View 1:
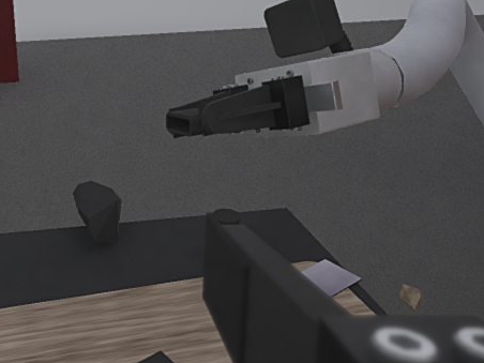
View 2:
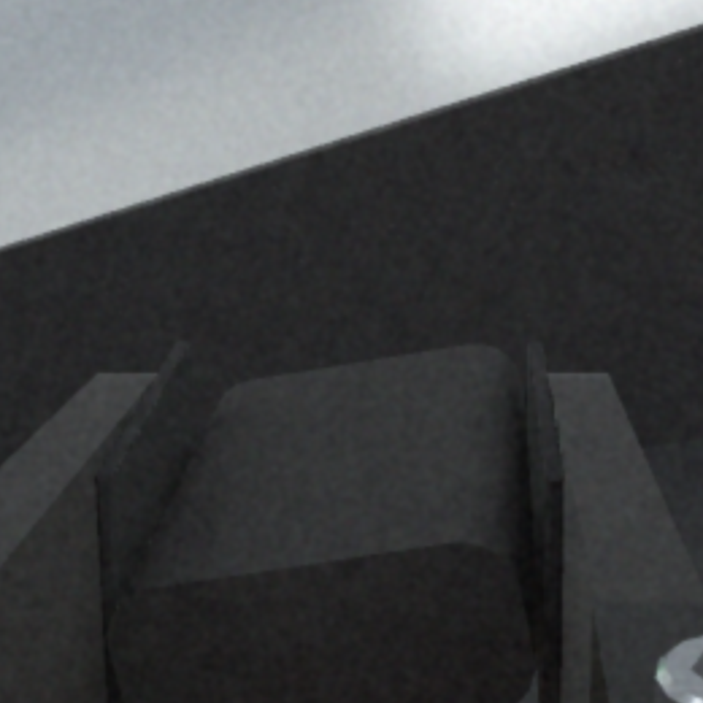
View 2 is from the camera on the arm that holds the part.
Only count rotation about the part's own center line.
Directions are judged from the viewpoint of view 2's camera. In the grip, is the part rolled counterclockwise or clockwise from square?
Counterclockwise
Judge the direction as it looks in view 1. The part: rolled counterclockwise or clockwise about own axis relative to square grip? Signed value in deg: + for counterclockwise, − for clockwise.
-11
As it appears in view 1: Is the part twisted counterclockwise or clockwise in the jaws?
Clockwise
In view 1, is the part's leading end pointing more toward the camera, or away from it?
Toward
